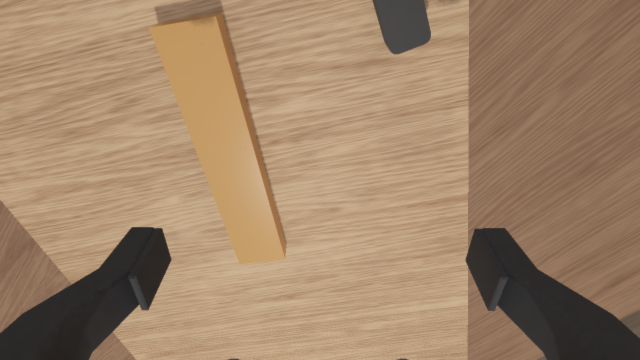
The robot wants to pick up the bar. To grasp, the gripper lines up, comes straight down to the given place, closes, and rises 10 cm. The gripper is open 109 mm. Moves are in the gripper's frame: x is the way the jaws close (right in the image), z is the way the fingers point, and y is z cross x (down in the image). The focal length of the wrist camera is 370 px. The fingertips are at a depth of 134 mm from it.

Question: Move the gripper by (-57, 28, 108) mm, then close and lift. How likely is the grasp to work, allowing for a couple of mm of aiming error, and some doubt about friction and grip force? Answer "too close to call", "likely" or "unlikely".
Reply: likely
